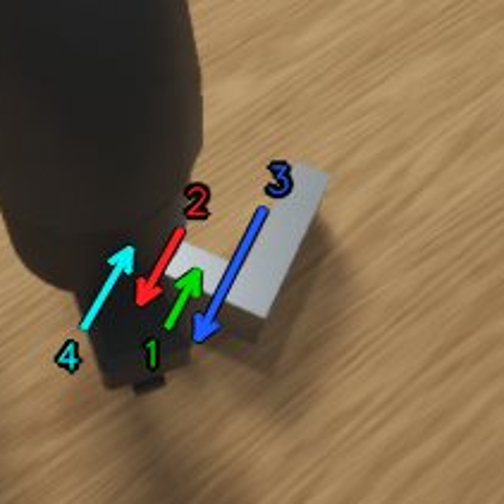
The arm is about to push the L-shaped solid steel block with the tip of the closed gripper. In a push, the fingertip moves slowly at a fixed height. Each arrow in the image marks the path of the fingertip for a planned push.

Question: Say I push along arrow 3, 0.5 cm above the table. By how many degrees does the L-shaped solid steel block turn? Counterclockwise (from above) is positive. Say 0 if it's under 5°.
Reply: 0
